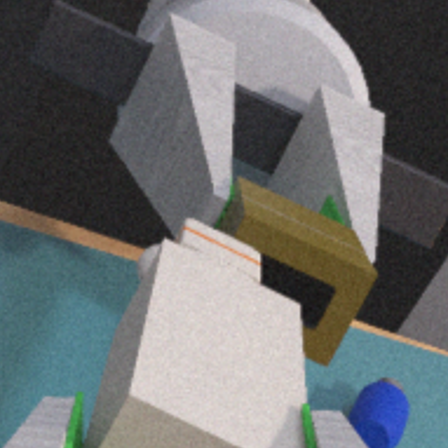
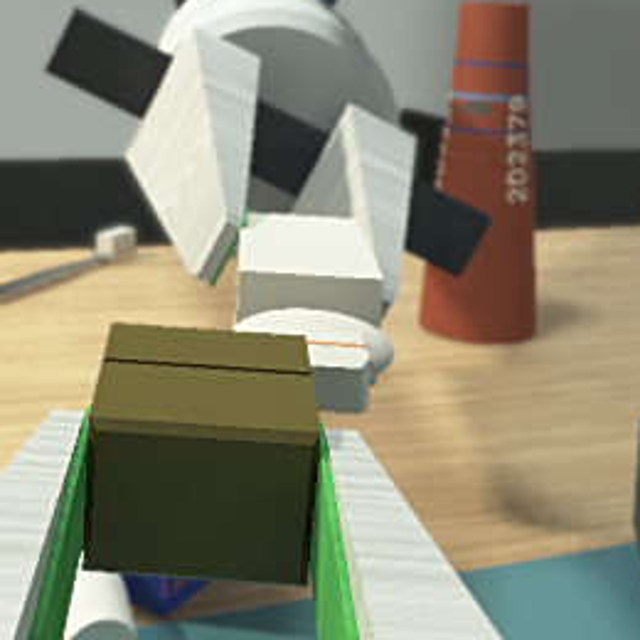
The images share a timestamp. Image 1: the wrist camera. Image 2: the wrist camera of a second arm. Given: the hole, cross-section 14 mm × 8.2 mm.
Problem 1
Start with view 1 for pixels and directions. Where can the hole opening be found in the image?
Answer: (287,291)
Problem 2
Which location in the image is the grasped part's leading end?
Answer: (213,248)
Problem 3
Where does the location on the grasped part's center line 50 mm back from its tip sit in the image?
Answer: (194,426)
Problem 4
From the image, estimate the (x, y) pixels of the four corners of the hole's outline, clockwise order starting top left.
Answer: (258,251), (338,288), (314,331), (236,295)
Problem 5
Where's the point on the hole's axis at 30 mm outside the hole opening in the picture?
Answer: (308,374)
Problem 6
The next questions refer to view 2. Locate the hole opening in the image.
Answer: (203,395)
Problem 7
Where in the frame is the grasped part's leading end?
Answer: (317,388)
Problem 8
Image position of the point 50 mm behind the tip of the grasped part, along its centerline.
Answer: (299,278)
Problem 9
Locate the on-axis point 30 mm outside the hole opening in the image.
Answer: (207,299)
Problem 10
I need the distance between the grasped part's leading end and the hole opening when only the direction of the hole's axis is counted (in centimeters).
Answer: 0.06 cm
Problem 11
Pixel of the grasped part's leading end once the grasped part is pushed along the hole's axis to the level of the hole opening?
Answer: (318,390)
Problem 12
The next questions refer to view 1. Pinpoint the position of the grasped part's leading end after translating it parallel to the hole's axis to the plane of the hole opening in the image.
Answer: (213,247)
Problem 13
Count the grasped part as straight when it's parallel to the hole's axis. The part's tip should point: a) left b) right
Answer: a
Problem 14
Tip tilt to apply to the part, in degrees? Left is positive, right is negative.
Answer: +5°
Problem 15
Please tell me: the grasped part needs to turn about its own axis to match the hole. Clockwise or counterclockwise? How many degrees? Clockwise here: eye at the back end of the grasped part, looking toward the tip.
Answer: Counterclockwise, 1 deg
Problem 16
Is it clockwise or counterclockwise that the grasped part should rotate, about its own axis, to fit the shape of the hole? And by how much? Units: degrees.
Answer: Counterclockwise, 1 deg
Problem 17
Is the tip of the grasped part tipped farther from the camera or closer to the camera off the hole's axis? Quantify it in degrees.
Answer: Closer, 4 deg
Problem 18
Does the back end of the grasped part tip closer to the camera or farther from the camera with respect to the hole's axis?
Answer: Farther
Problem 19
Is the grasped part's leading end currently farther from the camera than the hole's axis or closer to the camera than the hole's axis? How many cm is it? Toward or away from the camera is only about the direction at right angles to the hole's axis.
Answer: Closer, 0.93 cm
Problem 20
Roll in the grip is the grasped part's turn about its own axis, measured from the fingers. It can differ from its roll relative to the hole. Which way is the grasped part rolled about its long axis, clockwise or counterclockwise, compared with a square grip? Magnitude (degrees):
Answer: Clockwise, 24 deg
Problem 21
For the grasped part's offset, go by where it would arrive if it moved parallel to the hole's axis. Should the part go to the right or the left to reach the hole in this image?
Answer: The right
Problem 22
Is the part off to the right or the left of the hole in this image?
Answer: The left
